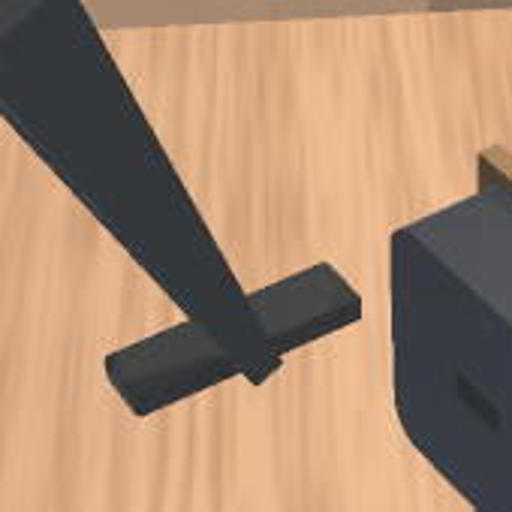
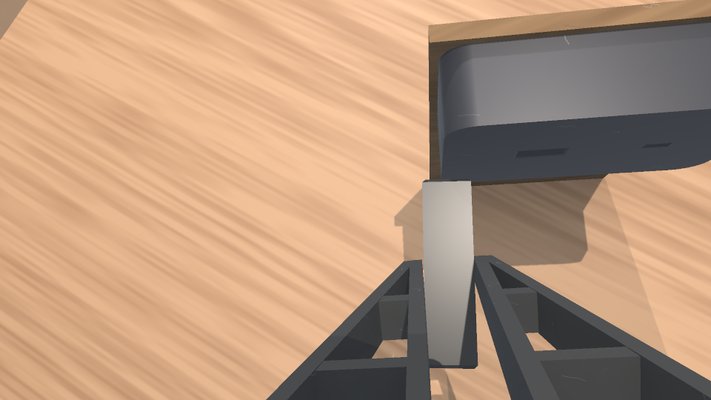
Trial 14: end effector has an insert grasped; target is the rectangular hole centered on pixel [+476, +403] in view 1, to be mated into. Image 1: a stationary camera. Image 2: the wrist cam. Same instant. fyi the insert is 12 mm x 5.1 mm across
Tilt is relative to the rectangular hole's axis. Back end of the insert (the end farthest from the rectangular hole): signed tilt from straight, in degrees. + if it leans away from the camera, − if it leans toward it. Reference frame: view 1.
2.0°
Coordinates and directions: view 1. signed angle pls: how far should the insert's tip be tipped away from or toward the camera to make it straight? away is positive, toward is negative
+2.0°
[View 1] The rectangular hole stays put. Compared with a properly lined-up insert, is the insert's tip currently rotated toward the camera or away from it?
The tip is rotated 2.0° toward the camera.
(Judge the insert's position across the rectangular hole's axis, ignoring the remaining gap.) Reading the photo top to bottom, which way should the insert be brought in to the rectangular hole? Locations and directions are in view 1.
Toward the bottom
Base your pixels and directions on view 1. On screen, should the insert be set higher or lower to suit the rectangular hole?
lower
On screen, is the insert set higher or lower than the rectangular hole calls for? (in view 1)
higher
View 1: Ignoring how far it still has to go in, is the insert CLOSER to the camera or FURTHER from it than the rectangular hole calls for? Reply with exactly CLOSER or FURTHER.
FURTHER
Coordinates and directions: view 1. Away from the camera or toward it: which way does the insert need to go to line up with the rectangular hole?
toward
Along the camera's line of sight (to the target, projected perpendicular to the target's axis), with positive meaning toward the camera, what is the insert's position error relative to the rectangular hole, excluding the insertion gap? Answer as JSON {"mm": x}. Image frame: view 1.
{"mm": -8.4}
